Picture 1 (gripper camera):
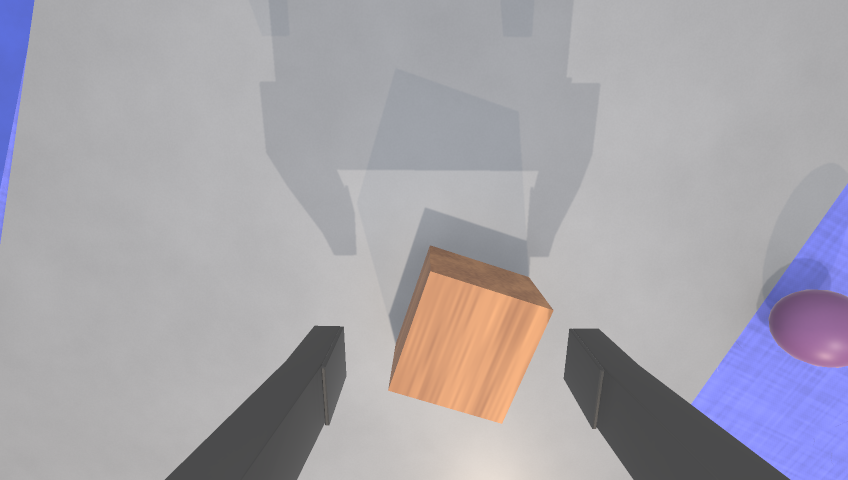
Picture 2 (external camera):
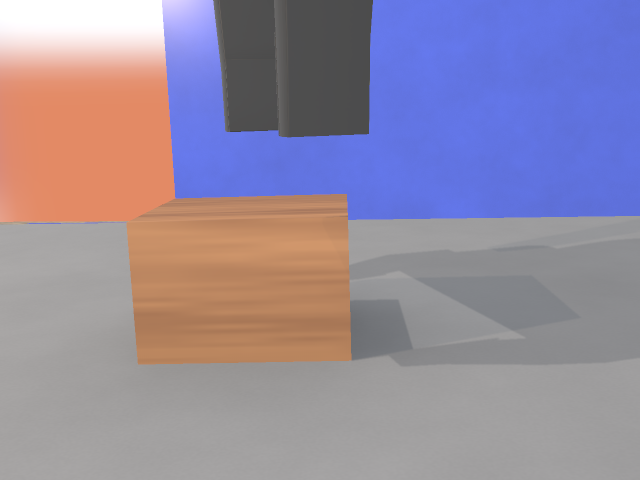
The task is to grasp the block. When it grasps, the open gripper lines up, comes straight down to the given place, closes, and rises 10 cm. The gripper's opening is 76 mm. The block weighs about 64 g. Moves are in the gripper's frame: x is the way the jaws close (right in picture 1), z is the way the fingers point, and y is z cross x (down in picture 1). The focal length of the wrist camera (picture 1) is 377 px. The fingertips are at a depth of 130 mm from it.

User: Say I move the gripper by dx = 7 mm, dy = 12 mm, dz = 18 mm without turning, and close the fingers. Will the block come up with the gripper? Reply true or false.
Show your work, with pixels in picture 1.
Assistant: Open fingertips: [374, 353] and [565, 355]
Their height above the table: 40 mm
Way in: clear.
Between the pads: nothing. They close 3 mm short of it.
Answer: false
